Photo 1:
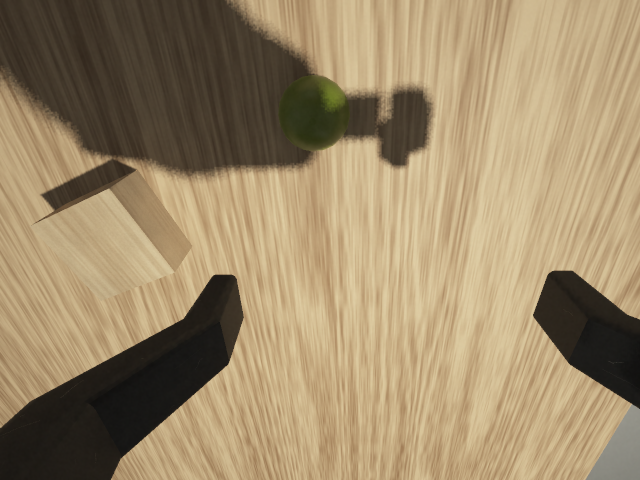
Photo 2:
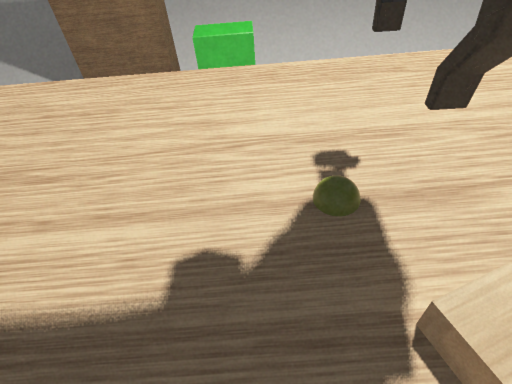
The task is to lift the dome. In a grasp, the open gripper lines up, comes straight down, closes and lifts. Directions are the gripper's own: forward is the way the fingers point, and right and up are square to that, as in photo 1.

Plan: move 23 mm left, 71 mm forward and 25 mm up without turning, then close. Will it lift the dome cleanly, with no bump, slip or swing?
No.

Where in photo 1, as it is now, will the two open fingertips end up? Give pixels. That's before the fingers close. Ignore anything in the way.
(215, 145) and (409, 140)

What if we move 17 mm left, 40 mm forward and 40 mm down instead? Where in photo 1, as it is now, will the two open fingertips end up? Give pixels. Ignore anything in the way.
(234, 312) and (423, 310)

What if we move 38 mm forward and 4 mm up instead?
(261, 223) and (487, 219)
